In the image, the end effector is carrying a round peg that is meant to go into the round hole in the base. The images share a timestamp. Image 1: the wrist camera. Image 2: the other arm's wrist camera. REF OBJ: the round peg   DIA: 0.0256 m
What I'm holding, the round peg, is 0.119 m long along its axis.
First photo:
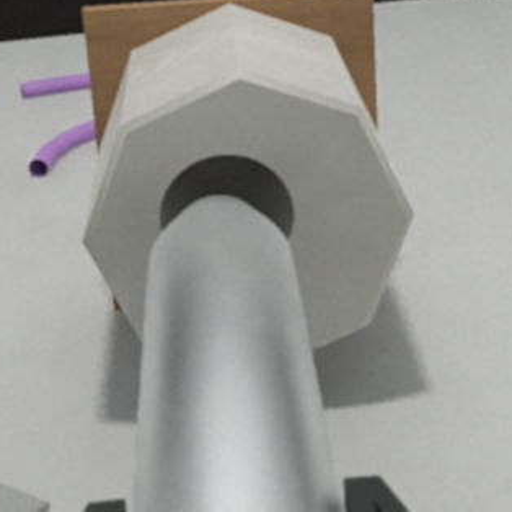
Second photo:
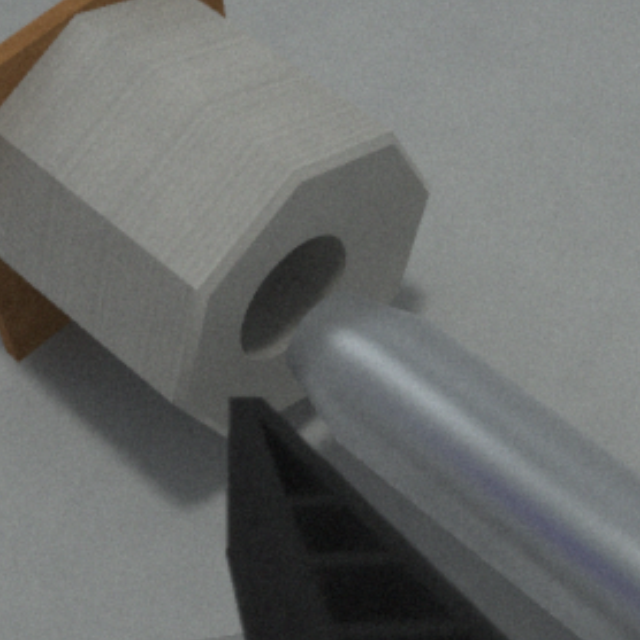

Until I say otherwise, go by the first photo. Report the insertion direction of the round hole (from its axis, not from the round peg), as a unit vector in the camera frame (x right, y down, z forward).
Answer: [-0.09, -0.31, 0.95]
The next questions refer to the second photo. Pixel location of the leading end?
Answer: [320, 331]
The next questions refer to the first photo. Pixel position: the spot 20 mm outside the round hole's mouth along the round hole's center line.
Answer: [230, 261]
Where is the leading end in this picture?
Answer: [219, 237]
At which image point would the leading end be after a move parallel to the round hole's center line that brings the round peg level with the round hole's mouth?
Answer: [217, 220]
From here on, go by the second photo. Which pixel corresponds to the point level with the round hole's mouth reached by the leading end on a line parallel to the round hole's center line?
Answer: [287, 305]
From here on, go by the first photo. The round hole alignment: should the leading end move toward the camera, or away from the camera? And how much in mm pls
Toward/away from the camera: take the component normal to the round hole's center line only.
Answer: 0.4 mm toward
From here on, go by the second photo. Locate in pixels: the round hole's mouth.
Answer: [294, 298]
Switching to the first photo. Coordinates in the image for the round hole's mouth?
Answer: [227, 218]
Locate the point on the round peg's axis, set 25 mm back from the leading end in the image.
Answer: [222, 297]
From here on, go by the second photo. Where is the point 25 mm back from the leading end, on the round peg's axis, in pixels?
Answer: [429, 415]
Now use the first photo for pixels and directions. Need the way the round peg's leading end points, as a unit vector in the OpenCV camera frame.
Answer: [-0.09, -0.31, 0.95]
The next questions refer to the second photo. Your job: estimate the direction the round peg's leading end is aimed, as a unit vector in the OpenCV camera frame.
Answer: [-0.71, -0.55, 0.44]
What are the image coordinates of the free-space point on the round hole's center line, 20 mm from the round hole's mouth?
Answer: [378, 362]
